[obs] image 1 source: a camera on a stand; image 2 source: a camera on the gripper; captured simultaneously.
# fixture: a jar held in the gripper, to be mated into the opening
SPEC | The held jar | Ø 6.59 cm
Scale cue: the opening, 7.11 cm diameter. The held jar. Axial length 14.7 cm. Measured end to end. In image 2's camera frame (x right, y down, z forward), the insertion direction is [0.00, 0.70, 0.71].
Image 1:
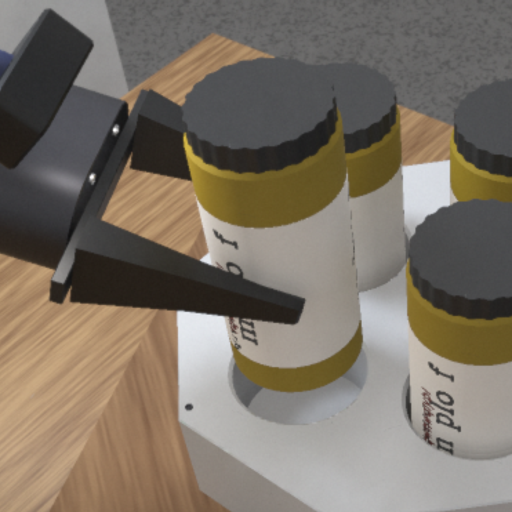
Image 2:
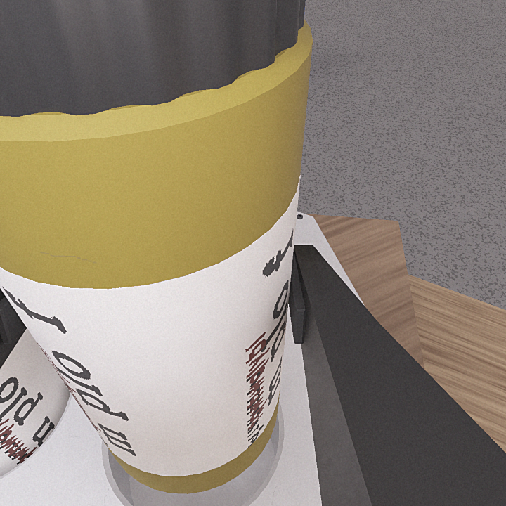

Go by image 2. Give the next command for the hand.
It's lined up and straight, so slide it straight in.
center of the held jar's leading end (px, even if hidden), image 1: [297, 344]
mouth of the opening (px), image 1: [299, 367]
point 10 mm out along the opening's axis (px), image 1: [297, 354]
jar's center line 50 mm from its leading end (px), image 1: [286, 273]
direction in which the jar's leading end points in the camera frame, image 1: [0.11, 0.67, 0.73]
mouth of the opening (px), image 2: [194, 425]
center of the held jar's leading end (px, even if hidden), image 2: [192, 400]
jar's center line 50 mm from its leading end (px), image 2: [175, 326]
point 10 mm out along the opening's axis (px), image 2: [191, 415]
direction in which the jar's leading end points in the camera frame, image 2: [0.00, 0.70, 0.72]
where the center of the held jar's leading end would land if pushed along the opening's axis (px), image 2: [197, 422]
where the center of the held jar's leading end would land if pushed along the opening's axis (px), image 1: [301, 369]
